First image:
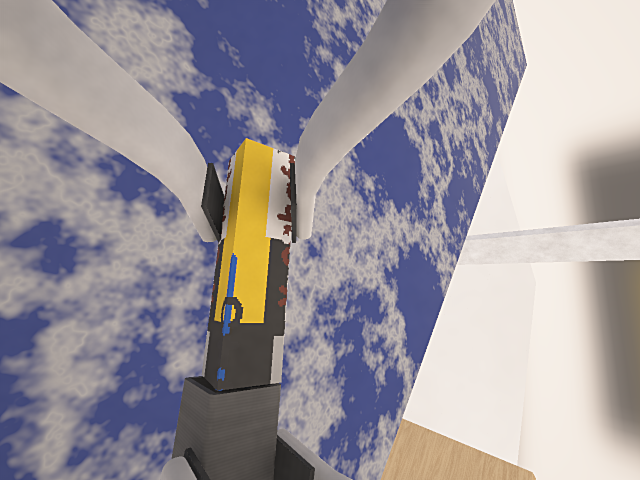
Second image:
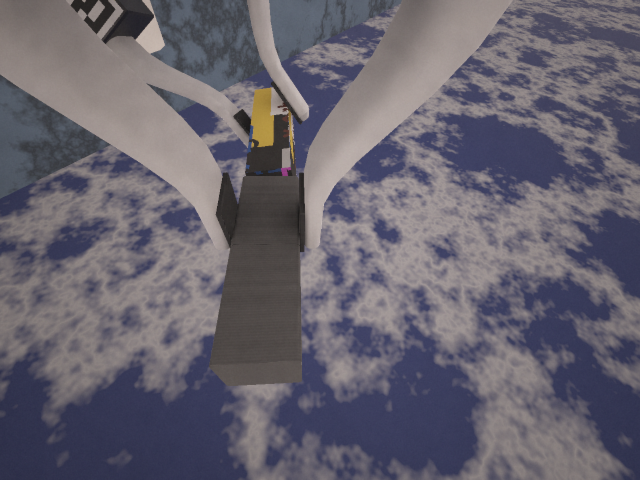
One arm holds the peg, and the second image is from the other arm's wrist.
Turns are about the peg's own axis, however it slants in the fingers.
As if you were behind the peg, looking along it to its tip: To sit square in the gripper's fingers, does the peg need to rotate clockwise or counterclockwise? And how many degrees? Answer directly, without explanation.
Clockwise, 28 degrees
